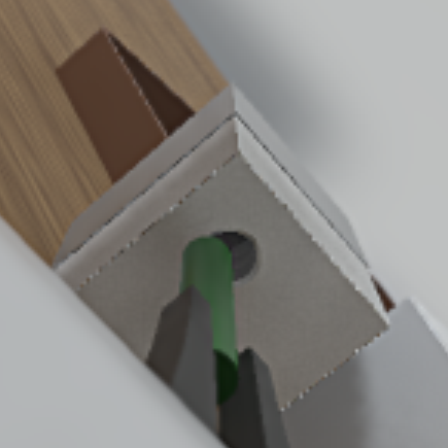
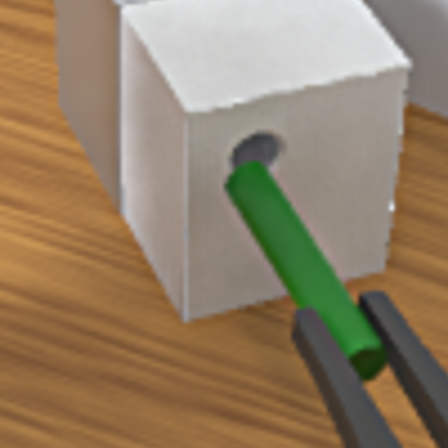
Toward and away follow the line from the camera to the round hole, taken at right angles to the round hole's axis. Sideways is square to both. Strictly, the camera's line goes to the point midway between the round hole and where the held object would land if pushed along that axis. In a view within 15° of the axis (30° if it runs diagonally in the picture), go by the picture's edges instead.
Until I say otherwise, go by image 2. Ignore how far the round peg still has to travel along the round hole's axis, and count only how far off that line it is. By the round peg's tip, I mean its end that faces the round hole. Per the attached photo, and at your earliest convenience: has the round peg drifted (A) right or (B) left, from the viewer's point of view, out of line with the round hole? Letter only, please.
B

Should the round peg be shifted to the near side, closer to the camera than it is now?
Yes

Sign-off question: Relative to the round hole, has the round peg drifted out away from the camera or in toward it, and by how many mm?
Out away from the camera, 1.0 mm
